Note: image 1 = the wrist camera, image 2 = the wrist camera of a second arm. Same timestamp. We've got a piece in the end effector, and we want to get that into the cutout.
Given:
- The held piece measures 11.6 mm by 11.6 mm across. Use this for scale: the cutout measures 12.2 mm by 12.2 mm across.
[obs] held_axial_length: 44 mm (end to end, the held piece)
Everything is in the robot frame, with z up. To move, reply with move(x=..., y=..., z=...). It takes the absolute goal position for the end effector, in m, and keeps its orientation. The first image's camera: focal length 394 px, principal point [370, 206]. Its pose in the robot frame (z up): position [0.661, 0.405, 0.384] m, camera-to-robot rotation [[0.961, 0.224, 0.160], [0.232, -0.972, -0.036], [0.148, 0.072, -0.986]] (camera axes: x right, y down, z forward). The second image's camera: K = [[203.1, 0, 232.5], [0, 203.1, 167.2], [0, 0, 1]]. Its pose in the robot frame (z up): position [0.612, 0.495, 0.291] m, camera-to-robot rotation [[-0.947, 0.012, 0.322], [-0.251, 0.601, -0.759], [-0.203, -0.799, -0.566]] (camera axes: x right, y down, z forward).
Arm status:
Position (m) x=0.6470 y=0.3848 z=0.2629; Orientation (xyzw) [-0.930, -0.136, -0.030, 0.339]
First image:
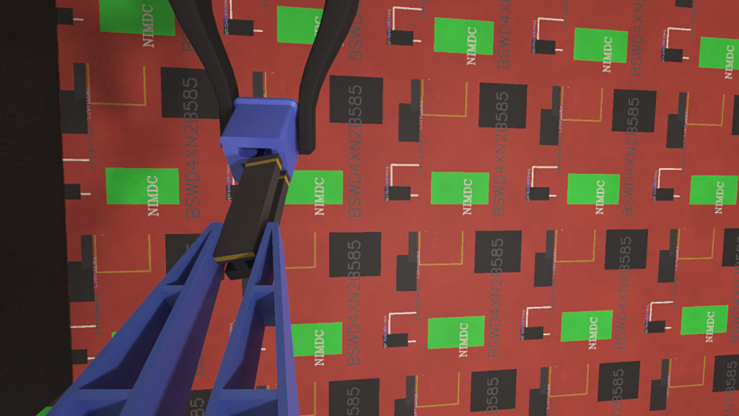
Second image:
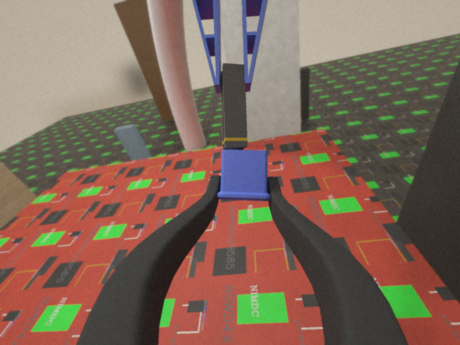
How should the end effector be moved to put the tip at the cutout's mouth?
move(x=0.6417, y=0.3862, z=0.2596)
